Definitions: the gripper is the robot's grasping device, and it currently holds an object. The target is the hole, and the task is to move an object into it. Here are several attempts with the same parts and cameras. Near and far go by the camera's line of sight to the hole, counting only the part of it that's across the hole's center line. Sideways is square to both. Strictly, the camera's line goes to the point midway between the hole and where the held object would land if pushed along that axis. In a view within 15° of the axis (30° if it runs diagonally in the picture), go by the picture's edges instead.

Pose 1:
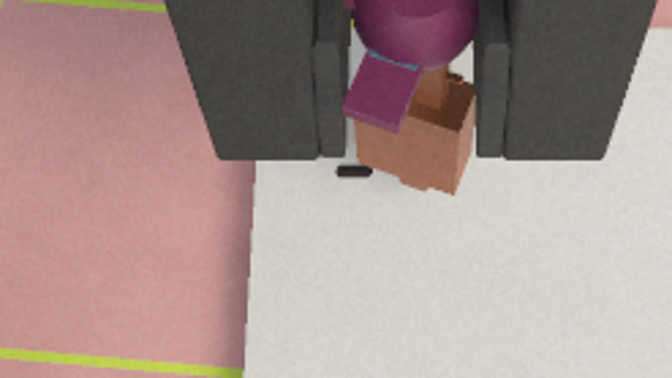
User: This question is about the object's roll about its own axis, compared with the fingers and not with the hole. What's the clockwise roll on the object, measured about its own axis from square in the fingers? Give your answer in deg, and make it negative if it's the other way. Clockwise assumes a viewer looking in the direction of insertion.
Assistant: 20
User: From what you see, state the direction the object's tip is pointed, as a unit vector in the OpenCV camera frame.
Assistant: [-0.02, 0.46, 0.89]

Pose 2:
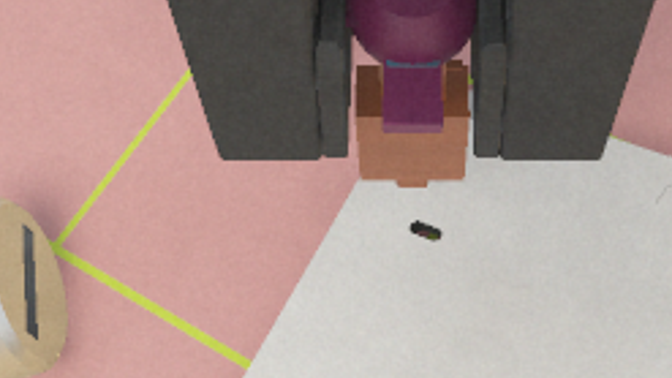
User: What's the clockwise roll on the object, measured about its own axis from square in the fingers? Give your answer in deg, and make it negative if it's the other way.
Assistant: 0
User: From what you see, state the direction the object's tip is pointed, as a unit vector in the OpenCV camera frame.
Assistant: [-0.02, 0.46, 0.89]

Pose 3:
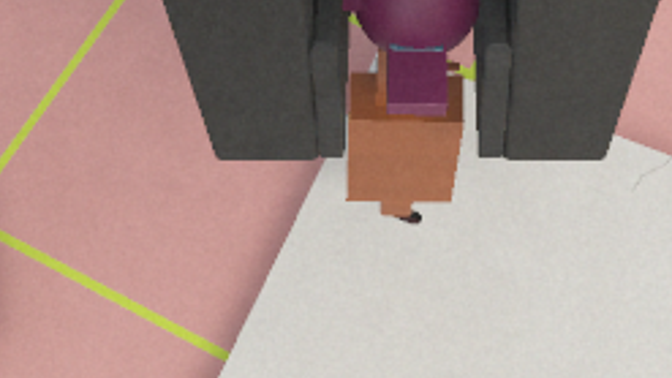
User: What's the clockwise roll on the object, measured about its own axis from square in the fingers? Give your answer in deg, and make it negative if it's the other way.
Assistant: 0
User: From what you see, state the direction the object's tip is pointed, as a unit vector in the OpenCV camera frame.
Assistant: [-0.07, 0.56, 0.83]

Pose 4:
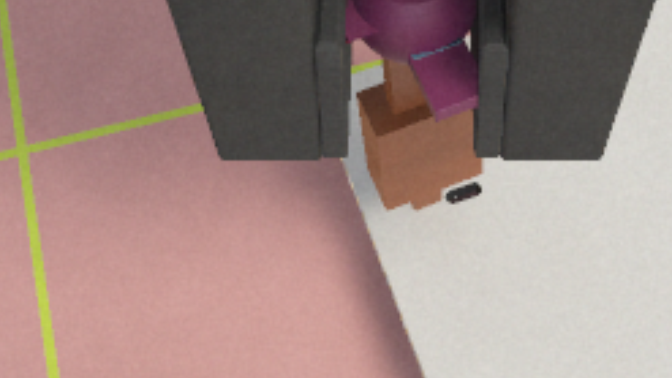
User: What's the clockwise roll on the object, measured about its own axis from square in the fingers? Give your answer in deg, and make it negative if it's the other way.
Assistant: -22
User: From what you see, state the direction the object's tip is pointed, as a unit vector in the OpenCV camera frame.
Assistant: [0.02, 0.53, 0.85]

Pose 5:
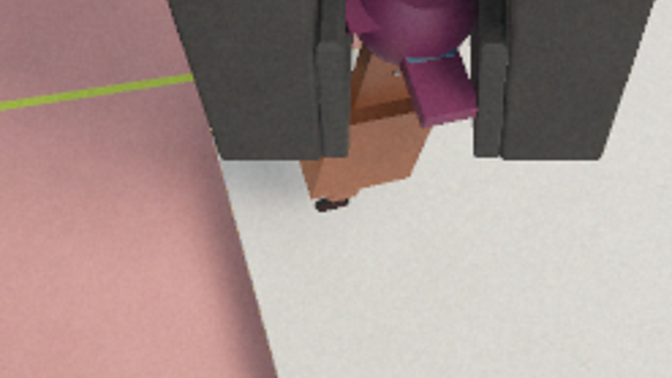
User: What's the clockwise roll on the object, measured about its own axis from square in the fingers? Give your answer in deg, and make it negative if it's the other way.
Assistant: -18
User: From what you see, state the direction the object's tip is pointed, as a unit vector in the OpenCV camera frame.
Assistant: [-0.21, 0.50, 0.84]

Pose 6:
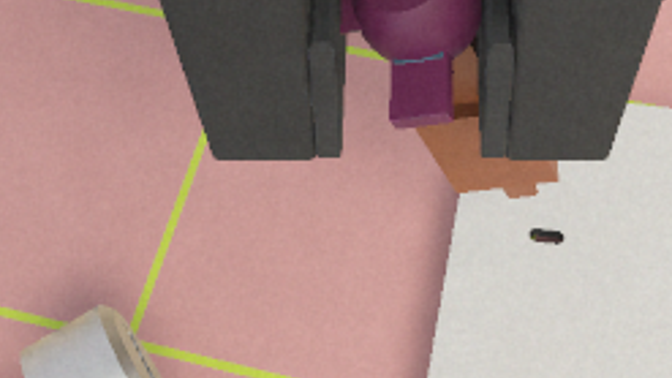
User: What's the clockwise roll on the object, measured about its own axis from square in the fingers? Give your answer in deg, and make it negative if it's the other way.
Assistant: 0
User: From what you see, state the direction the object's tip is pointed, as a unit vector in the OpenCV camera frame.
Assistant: [0.27, 0.49, 0.83]

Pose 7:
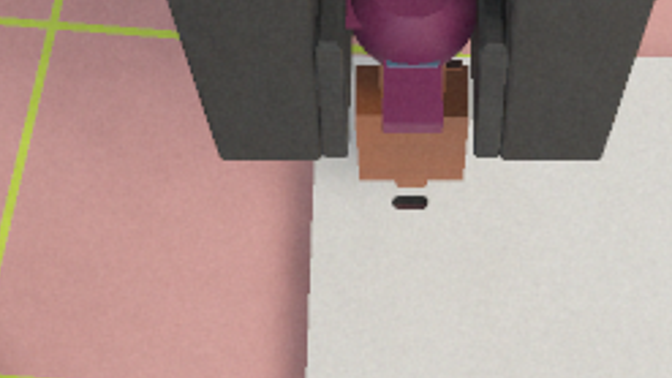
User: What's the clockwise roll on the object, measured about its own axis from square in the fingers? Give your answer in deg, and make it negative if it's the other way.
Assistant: 0
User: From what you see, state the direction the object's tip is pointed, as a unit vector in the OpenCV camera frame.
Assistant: [-0.02, 0.46, 0.89]

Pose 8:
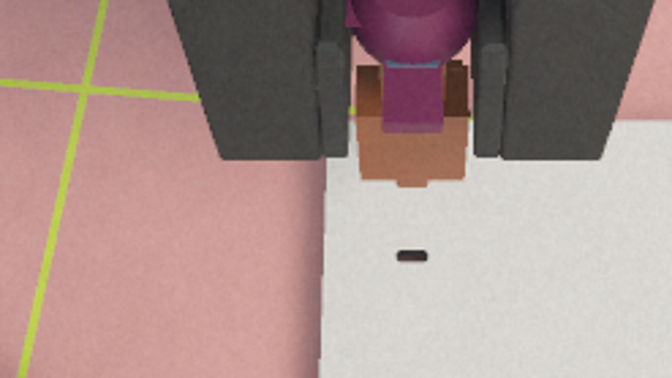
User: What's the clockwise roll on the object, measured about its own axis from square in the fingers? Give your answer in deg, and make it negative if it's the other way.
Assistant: 0
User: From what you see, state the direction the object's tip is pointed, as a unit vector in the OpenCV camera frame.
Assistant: [-0.02, 0.46, 0.89]
